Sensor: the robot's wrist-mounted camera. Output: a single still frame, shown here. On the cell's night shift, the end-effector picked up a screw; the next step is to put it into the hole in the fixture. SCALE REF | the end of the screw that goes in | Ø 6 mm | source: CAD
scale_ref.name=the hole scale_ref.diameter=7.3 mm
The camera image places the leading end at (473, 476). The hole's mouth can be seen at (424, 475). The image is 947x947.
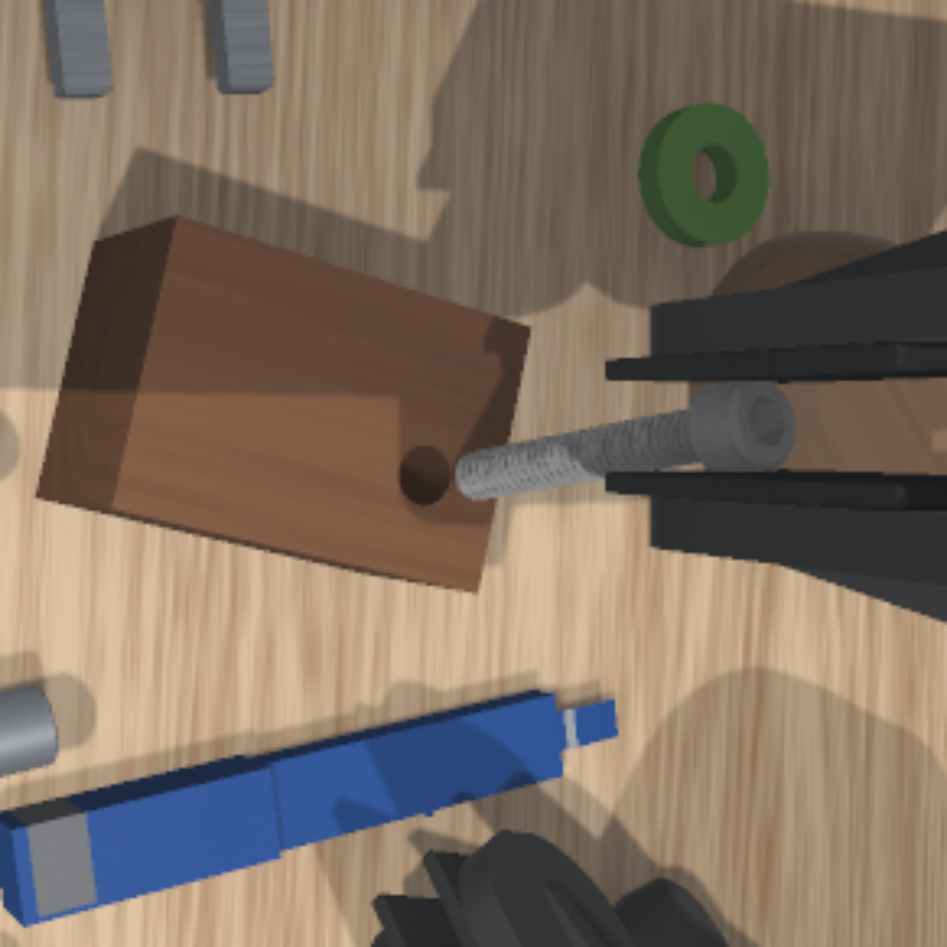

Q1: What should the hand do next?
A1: Tilt the screw's back end 9 degrees down in the image and 6 degrees toward the camera, pivoting on its leading end. Shift the screw 6 mm toward the camera. Then guide it straight in.
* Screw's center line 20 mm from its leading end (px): (589, 454)
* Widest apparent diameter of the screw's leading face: 47 px
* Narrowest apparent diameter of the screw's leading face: 36 px
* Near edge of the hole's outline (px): (398, 474)
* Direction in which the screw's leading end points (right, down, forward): [-0.49, 0.15, 0.86]
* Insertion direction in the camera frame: [-0.40, 0.00, 0.92]

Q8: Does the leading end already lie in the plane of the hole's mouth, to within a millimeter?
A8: Yes
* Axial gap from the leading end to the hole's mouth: 1 mm
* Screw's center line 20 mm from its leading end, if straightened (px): (574, 481)
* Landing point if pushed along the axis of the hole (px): (470, 476)
